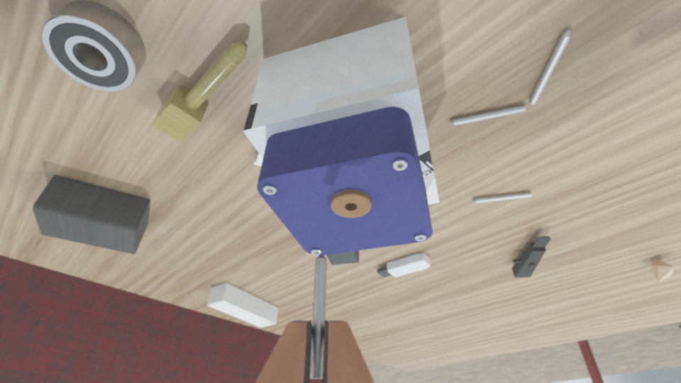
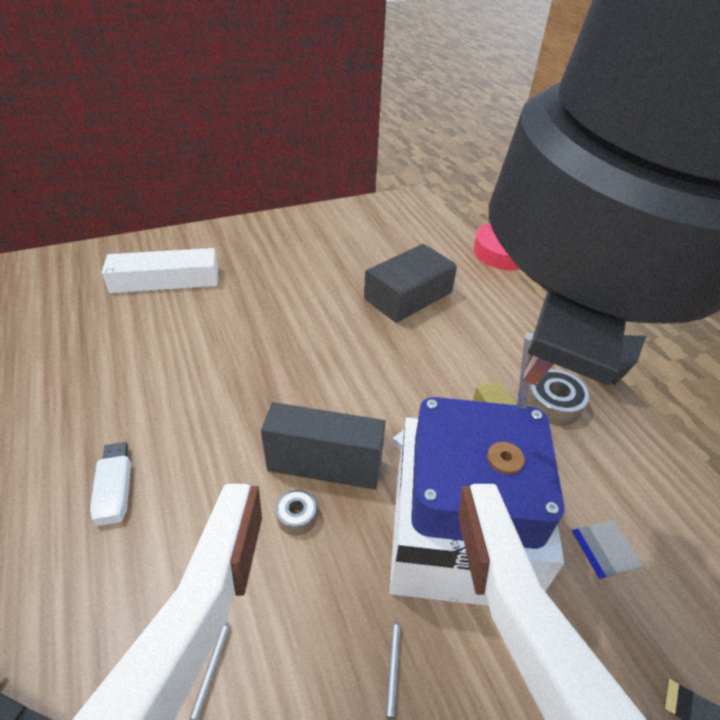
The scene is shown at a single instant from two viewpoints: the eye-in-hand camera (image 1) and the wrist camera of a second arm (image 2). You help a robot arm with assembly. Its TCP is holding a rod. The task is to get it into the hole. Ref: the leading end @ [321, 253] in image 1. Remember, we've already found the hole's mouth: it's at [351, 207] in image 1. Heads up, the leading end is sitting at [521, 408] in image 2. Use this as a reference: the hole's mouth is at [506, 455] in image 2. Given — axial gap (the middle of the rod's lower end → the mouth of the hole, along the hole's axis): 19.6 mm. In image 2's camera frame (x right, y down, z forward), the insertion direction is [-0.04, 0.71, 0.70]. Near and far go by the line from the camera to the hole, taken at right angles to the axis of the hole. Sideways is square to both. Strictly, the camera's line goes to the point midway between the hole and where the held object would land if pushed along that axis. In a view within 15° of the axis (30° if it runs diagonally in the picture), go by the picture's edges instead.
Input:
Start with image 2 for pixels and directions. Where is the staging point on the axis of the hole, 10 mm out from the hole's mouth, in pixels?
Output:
[512, 441]

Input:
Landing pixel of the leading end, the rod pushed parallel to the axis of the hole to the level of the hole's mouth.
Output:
[510, 438]

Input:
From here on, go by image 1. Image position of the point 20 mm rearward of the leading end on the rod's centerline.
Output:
[319, 313]

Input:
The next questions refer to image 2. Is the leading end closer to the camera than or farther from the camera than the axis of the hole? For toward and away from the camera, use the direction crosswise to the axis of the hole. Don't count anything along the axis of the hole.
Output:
farther

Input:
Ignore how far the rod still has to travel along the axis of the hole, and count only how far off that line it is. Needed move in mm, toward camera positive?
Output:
10 mm

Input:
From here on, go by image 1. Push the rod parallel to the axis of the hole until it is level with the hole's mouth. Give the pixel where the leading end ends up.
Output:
[324, 207]

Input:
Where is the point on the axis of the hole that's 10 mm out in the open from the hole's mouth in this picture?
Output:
[350, 229]

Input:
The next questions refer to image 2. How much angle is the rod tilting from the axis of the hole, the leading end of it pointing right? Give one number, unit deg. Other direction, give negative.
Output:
9

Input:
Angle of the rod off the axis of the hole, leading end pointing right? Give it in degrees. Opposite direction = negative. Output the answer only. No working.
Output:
9

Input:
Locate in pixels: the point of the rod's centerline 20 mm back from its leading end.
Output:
[525, 373]

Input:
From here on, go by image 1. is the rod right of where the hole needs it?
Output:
no
